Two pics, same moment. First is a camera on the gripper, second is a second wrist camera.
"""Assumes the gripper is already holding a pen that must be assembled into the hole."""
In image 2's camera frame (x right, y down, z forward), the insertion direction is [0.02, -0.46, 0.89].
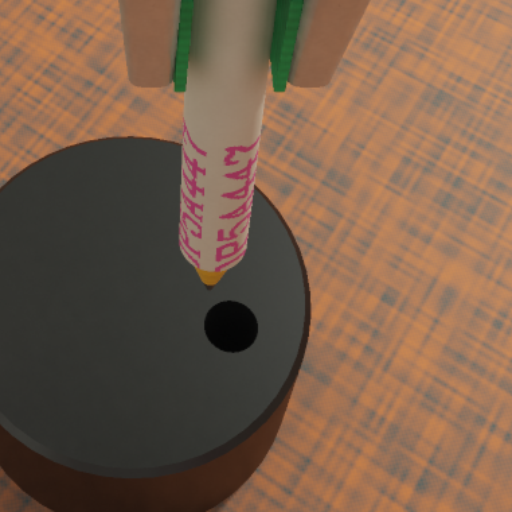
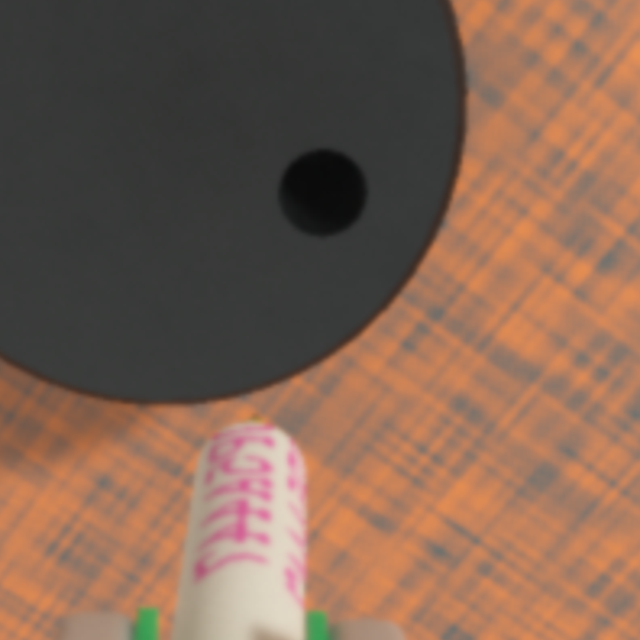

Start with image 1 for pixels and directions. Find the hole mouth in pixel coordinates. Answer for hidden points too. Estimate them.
[231, 326]

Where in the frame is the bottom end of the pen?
[209, 287]

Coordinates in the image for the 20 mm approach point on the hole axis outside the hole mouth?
[239, 282]

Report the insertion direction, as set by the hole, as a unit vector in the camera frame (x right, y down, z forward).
[0.00, 0.62, 0.78]

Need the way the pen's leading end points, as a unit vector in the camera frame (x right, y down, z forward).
[0.03, 0.66, 0.75]

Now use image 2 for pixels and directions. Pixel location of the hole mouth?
[323, 193]

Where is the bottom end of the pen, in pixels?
[254, 419]

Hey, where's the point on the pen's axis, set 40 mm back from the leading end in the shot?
[242, 583]

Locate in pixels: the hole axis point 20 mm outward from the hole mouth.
[328, 243]

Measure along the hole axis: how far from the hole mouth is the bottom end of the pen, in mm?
43.5 mm

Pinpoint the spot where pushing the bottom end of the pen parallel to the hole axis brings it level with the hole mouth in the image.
[255, 284]

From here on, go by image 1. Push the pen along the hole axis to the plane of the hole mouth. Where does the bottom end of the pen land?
[194, 384]

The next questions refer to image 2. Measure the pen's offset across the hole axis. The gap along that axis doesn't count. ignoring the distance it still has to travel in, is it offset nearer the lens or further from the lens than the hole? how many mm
further from the lens, 10.9 mm

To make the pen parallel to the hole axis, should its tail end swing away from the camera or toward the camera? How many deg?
Away, 3°

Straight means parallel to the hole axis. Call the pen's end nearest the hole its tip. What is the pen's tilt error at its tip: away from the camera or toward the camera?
The tip is off by 3° away from the camera.

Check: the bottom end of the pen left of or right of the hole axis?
Left

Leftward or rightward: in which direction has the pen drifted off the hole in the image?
Leftward

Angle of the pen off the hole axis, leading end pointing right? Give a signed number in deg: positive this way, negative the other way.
1
